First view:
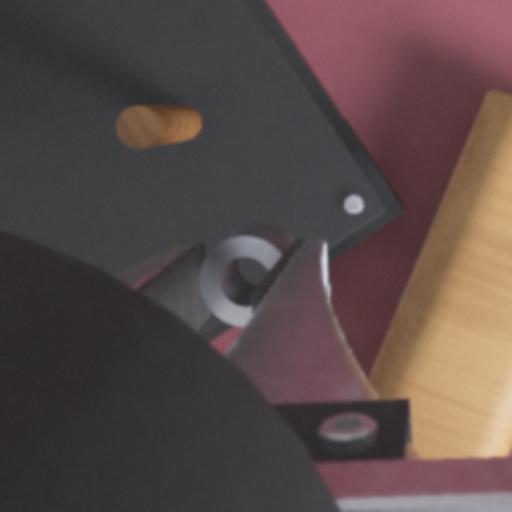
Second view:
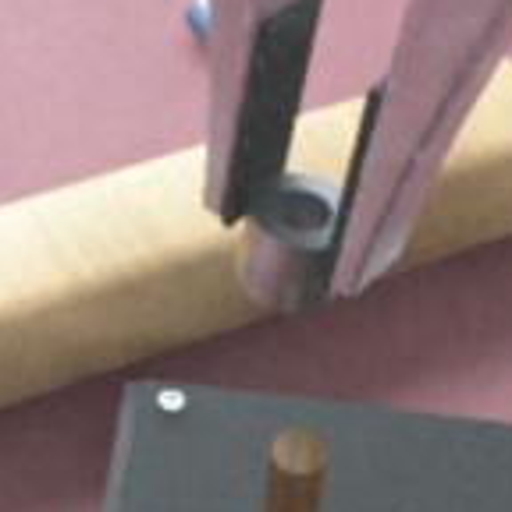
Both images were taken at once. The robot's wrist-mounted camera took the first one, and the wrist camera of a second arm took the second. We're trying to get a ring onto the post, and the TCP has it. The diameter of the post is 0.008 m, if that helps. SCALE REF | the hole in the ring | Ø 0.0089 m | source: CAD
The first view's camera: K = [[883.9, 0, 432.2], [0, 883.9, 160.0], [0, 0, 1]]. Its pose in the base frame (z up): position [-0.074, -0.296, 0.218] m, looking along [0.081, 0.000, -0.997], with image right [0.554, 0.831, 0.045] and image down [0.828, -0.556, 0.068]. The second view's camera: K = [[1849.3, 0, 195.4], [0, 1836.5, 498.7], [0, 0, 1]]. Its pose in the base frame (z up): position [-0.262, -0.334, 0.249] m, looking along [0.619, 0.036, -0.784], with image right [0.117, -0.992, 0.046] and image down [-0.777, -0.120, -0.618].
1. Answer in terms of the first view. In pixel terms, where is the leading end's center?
(261, 263)
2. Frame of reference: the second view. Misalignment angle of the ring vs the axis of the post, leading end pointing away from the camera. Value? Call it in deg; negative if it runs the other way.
-1
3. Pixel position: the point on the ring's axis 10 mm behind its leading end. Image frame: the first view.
(250, 276)
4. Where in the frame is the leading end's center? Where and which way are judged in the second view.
(287, 275)
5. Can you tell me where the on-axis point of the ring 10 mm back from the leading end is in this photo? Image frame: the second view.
(299, 227)
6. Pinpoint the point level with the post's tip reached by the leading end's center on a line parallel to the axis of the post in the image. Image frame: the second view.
(287, 279)
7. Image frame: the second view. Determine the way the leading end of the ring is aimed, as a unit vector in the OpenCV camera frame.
[-0.13, 0.62, 0.78]
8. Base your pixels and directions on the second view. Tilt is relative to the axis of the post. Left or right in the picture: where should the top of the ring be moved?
Left
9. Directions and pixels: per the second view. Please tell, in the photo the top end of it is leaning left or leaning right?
right
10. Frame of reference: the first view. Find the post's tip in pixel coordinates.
(138, 127)
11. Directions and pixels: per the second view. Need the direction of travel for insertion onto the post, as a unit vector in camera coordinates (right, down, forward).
[-0.05, 0.62, 0.78]
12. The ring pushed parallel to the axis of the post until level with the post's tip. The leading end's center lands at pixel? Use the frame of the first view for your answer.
(262, 262)
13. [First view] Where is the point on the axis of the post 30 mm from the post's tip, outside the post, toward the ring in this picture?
(81, 133)
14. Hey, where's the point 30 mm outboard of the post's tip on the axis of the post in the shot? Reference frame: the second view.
(320, 301)
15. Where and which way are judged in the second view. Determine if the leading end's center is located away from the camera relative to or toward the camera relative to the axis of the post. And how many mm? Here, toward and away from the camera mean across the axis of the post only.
Away, 33.7 mm
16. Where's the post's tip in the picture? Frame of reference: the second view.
(299, 451)
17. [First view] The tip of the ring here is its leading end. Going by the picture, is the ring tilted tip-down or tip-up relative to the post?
tip-up
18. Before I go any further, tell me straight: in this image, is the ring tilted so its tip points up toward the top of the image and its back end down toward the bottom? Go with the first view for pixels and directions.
Yes
